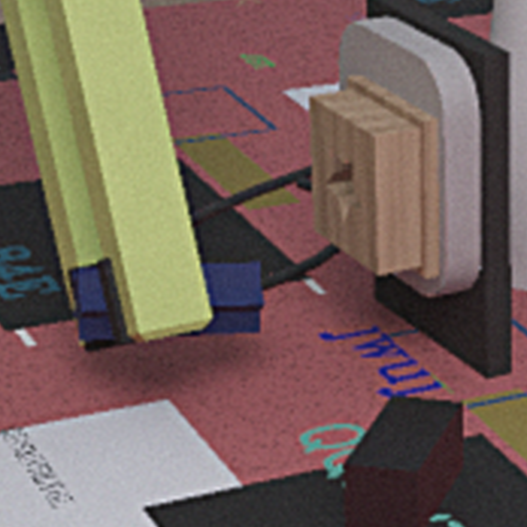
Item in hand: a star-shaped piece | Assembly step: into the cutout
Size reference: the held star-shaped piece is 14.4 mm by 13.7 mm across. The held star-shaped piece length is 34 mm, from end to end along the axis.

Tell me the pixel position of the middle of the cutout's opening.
[343, 184]

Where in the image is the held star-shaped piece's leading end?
[257, 294]

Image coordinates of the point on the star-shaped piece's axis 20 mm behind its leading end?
[154, 298]

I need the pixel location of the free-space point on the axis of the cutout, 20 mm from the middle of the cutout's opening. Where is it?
[249, 202]

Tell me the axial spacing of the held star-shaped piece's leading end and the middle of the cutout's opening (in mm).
19 mm

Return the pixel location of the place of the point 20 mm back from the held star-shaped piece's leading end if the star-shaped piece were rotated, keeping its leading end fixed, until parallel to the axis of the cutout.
[161, 315]

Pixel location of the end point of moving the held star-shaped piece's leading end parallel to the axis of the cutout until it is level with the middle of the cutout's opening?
[345, 276]

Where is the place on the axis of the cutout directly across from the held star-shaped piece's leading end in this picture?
[254, 201]

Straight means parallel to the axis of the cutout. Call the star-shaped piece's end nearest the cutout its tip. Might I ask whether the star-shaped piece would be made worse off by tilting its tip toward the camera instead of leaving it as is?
Yes

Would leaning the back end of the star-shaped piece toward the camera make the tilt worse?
No

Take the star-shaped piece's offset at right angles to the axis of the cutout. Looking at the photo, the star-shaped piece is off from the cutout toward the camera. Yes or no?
No

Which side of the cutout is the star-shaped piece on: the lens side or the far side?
the far side

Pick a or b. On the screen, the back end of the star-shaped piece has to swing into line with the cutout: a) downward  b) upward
a

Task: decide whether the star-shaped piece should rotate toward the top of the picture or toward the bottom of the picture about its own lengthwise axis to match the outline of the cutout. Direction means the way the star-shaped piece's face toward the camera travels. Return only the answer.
down

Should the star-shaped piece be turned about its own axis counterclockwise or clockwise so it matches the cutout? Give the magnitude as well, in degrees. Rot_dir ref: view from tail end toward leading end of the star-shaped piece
clockwise, 25°
